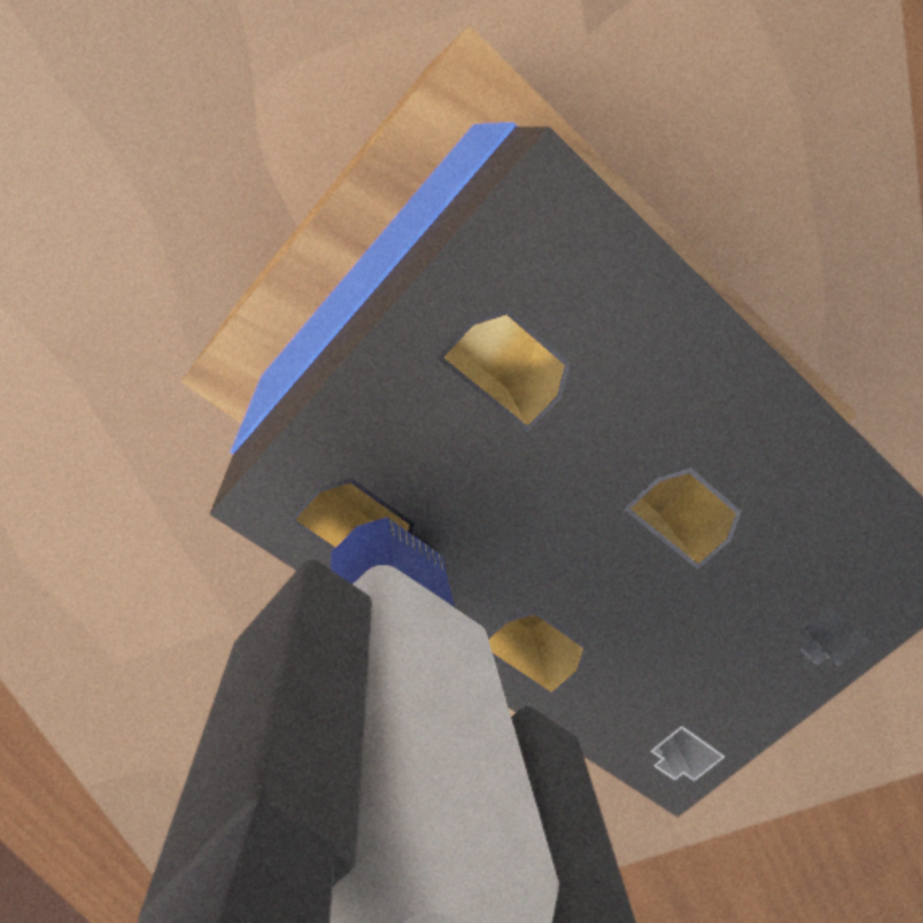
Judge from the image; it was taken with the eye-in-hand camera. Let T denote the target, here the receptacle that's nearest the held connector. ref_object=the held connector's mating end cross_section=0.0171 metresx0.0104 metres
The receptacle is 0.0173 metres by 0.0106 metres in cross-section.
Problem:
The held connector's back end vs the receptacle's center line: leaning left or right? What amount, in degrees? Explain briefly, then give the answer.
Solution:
Leading end at (393, 557)
30 mm back along its center line: (415, 728)
If it were straight, that would be at (405, 722)
The difference has a component of 10.1 px right
At about 8.64 px/mm, that's 10.1 / 8.64 = 1.2 mm
Its back end leans asin(1.2 / 30) = 2° that way, so its leading end points left
=> right, 2 degrees
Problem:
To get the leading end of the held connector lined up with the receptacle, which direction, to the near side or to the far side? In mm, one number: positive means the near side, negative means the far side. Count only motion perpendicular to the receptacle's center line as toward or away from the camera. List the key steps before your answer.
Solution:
Leading end at (393, 557), receptacle at (358, 526)
Gap along the axis ≈ 1.4 mm
Pushed straight in, it lands at (392, 551)
Its miss has a component of 26.7 px to the far side
Scale that way ≈ 5.28 px/mm
Offset = 26.7 / 5.28 = 5.1 mm
=> 5.1
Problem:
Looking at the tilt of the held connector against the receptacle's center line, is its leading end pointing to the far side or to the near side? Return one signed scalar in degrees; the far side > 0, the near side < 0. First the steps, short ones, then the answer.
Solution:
If it were straight, the held connector would be seen about 37° from end-on
It's seen about 39° from end-on
Its back end leans 39 - 37 = 2° to the far side, so its leading end points to the near side
=> -2
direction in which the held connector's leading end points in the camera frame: [-0.09, -0.35, 0.93]
